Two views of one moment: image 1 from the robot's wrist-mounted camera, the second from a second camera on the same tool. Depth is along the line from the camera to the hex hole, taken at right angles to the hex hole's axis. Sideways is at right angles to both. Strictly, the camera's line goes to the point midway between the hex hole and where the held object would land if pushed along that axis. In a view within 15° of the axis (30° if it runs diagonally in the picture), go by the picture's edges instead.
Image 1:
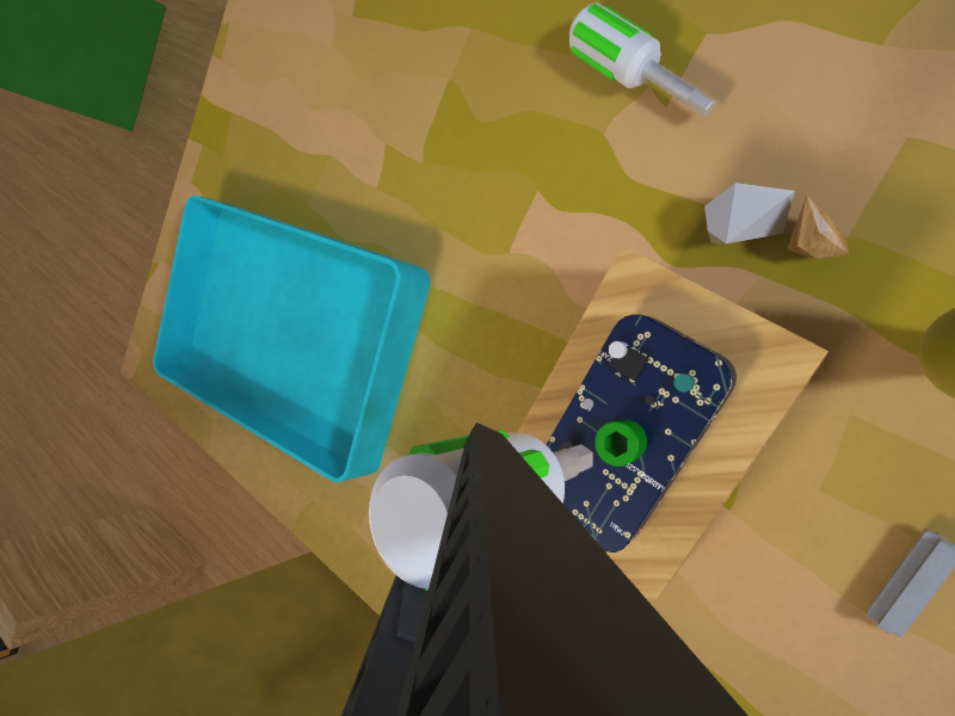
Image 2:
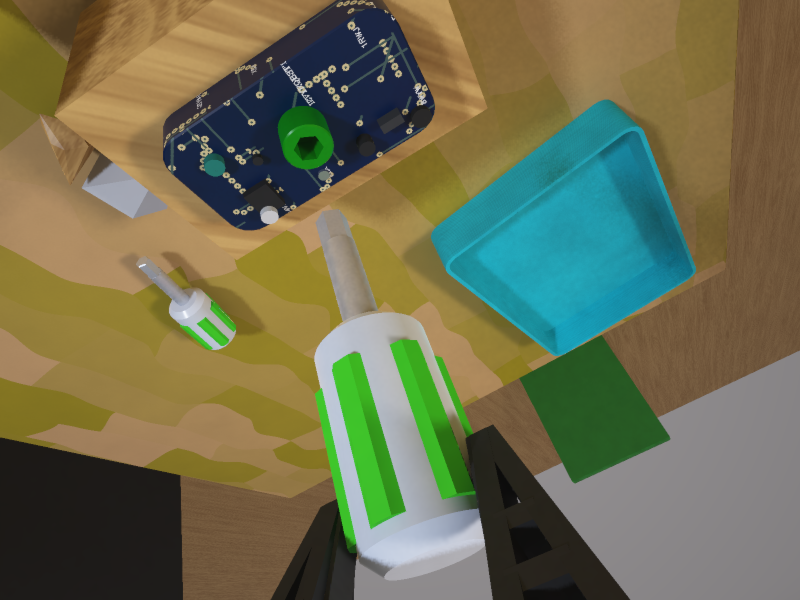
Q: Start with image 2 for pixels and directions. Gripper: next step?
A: It's lined up and straight, so guide it straight in.
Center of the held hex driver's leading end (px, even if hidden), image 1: (581, 457)
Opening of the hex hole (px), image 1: (616, 444)
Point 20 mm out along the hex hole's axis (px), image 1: (594, 452)
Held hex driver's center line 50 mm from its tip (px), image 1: (492, 492)
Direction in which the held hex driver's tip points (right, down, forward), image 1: [0.51, 0.00, 0.86]
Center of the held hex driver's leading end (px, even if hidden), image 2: (330, 219)
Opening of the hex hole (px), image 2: (308, 148)
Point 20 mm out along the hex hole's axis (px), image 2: (322, 192)
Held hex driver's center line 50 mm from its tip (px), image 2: (386, 399)
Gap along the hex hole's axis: 30.4 mm
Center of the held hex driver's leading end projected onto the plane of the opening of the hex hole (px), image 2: (308, 148)
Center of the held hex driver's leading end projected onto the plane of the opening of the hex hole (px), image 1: (616, 444)
